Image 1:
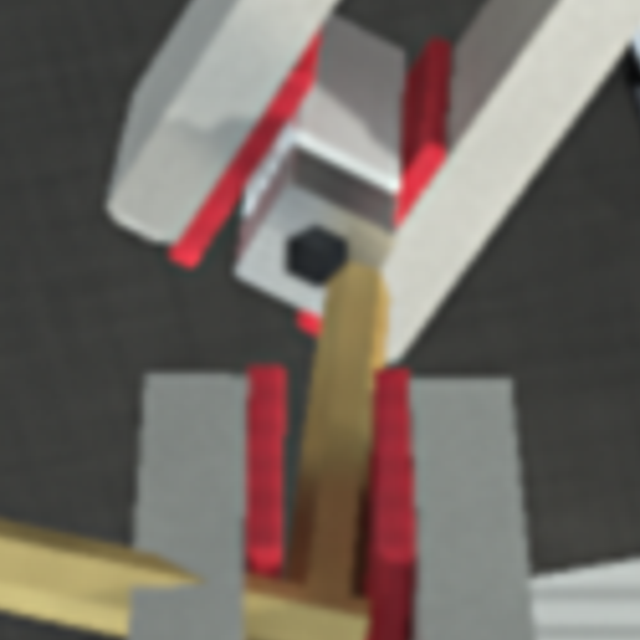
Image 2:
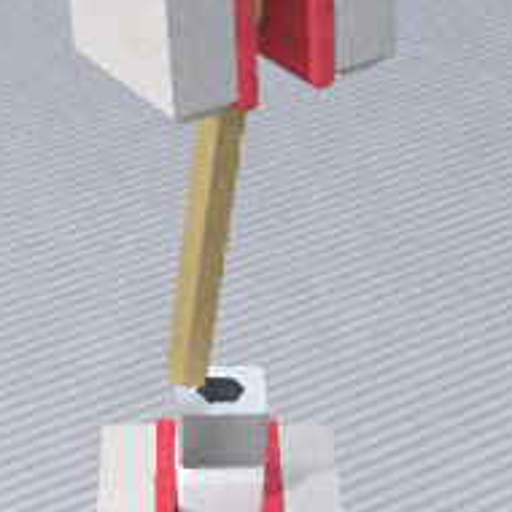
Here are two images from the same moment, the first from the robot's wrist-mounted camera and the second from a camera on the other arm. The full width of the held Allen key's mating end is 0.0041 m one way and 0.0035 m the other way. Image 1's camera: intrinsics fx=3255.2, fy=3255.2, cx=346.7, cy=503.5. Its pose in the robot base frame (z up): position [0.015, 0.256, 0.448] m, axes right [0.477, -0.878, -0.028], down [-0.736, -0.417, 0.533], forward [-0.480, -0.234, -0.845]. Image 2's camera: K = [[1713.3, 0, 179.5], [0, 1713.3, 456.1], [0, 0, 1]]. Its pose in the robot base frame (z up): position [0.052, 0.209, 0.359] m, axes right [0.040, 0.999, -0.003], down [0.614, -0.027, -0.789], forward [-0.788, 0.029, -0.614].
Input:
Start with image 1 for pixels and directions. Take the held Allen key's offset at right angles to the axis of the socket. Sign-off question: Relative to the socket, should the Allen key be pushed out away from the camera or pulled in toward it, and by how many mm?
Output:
In toward the camera, 1.3 mm
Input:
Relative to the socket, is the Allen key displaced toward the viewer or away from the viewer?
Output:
Away from the viewer
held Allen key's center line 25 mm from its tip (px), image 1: (341, 437)
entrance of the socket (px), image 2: (220, 390)
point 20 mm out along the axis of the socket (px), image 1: (301, 422)
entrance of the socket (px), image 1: (316, 256)
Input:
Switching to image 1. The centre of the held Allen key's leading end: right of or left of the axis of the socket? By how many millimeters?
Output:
2.7 mm right
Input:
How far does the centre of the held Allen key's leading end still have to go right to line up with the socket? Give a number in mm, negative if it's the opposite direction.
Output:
-2.7
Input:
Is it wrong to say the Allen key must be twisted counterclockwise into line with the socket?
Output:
Yes
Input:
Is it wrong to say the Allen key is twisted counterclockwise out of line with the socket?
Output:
No
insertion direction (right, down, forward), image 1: [0.03, -0.53, 0.85]
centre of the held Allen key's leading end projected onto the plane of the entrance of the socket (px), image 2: (186, 390)
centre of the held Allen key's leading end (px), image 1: (358, 290)
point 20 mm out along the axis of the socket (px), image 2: (225, 189)
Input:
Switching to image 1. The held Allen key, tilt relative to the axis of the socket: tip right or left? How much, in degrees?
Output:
1° right
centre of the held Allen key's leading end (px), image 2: (186, 375)
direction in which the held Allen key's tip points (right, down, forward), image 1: [0.04, -0.38, 0.93]
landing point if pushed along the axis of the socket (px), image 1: (359, 277)
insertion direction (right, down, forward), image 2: [0.00, 0.79, 0.61]
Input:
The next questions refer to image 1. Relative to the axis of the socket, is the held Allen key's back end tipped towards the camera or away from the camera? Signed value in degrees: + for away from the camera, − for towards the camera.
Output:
-10
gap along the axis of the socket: 1.7 mm
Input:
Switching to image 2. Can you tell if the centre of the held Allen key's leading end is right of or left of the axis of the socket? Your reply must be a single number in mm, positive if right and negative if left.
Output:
-3.0
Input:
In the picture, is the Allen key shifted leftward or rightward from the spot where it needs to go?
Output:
It's shifted leftward.
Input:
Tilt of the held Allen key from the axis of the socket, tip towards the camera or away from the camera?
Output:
away
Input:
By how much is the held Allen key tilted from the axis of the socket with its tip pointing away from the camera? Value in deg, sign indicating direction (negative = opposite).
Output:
8
